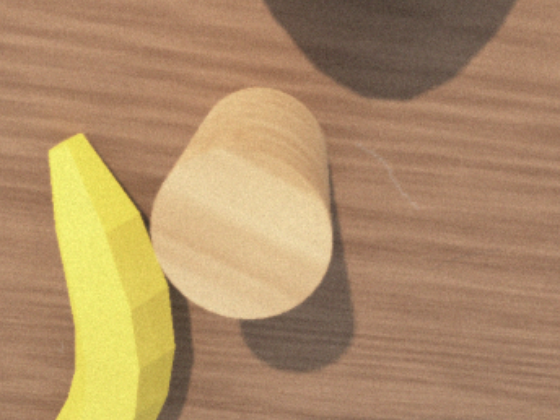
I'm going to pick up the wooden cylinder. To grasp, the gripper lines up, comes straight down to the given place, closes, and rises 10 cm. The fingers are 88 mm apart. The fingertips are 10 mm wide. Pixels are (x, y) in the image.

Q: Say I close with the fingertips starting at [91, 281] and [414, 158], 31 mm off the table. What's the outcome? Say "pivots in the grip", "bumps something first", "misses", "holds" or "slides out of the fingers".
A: holds
